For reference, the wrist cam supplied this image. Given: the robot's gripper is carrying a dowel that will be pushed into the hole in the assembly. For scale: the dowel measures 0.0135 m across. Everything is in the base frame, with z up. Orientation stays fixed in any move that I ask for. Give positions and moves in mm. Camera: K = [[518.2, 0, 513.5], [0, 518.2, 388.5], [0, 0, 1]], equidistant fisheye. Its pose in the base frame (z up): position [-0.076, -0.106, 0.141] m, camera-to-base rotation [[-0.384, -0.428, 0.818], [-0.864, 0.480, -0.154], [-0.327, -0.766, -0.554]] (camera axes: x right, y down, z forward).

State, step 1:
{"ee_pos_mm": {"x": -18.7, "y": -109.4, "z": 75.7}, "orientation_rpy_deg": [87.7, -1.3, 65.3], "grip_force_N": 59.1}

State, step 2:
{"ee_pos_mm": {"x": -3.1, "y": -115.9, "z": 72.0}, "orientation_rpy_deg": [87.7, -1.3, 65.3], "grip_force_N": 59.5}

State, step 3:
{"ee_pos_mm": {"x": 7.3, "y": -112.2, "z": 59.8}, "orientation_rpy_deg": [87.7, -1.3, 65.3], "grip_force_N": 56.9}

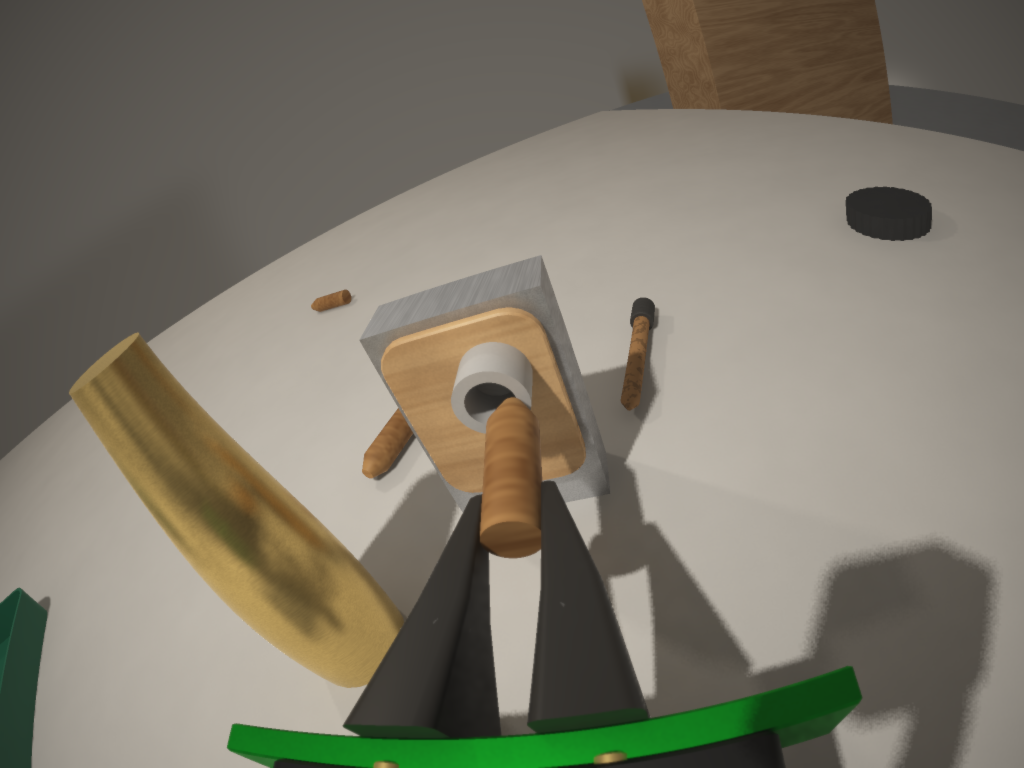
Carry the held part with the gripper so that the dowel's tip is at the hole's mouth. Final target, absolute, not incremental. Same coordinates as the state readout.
{"x": 10.1, "y": -107.5, "z": 61.8}
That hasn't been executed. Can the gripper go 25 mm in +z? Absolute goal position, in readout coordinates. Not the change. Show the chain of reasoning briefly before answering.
Now at {"x": 7.3, "y": -112.2, "z": 59.8}
Move by {"x": 0.0, "y": 0.0, "z": 25.0}
x: 7.3 + 0.0 = 7.3
y: -112.2 + 0.0 = -112.2
z: 59.8 + 25.0 = 84.8
So: {"x": 7.3, "y": -112.2, "z": 84.8}
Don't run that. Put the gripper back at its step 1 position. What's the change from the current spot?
{"x": -26.0, "y": 2.8, "z": 15.9}
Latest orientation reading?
[87.7, -1.3, 65.3]
